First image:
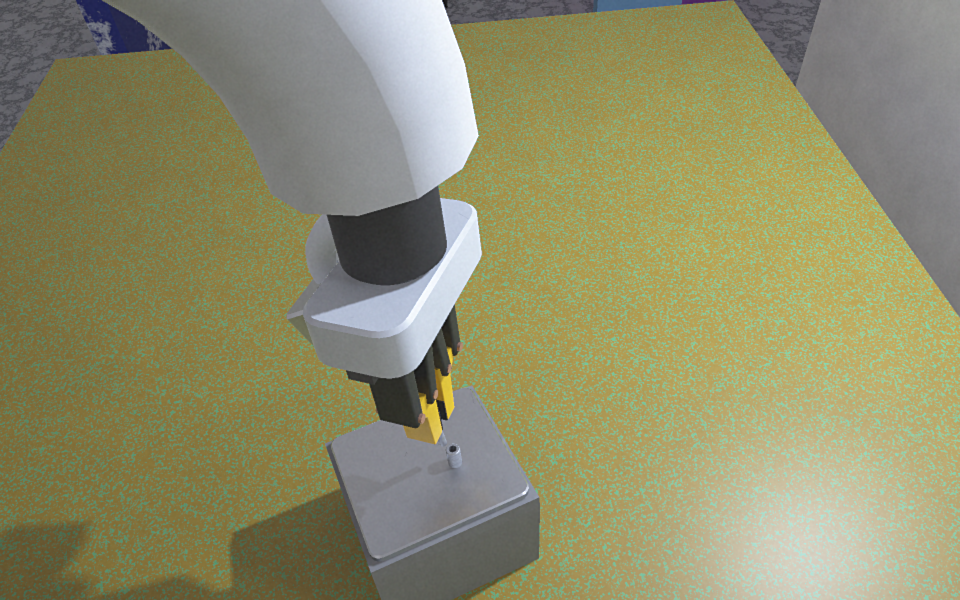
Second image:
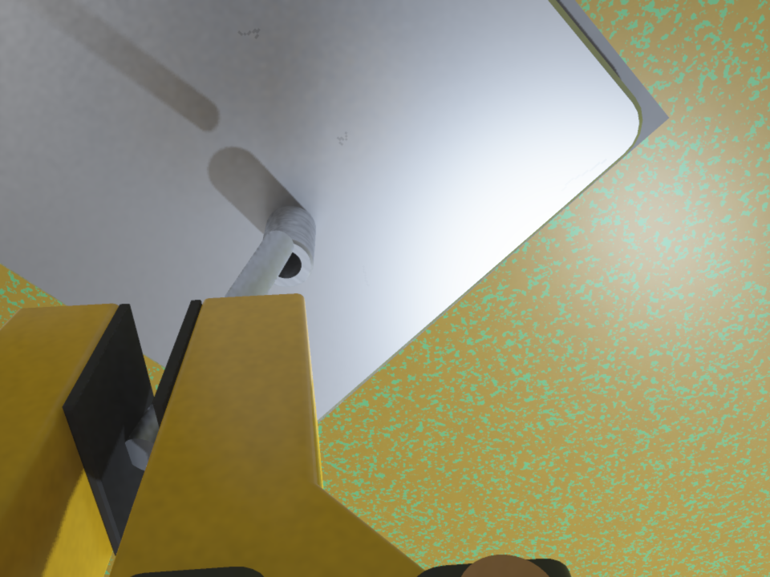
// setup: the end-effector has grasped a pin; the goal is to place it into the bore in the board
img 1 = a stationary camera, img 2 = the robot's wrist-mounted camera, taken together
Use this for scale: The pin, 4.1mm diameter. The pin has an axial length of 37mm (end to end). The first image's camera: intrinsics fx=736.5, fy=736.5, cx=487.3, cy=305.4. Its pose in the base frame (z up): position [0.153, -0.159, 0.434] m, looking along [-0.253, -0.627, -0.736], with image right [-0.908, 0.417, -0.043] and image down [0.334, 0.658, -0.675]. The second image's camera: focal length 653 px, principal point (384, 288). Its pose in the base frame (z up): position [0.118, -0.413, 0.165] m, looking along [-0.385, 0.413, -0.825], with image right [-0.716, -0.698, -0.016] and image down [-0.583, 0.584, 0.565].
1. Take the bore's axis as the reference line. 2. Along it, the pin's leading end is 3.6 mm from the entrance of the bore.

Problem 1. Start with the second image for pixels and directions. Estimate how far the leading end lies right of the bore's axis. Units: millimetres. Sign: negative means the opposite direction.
-1.3
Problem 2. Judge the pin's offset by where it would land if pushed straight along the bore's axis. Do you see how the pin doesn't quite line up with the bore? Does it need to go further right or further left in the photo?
It needs to go further right.
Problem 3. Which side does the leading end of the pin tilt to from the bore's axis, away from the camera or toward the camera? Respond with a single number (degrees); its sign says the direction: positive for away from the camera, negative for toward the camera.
-6.6
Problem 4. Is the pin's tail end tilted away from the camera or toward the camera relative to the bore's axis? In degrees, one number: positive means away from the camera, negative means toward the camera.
+6.6
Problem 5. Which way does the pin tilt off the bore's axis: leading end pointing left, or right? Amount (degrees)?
right, 12.4°
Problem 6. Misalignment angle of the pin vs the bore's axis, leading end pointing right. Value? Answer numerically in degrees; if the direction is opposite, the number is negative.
+12.4
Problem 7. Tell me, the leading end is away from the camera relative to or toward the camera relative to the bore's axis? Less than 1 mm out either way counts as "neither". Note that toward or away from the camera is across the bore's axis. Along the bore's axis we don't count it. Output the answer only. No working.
toward
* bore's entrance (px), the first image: (452, 448)
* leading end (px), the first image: (443, 442)
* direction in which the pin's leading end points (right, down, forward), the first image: [0.11, 0.56, 0.82]
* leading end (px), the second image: (278, 244)
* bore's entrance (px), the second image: (285, 264)
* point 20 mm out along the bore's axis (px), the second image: (273, 346)
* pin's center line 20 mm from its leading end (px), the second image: (221, 335)
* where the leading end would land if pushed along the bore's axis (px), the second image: (281, 232)
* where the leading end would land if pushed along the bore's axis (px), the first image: (444, 447)
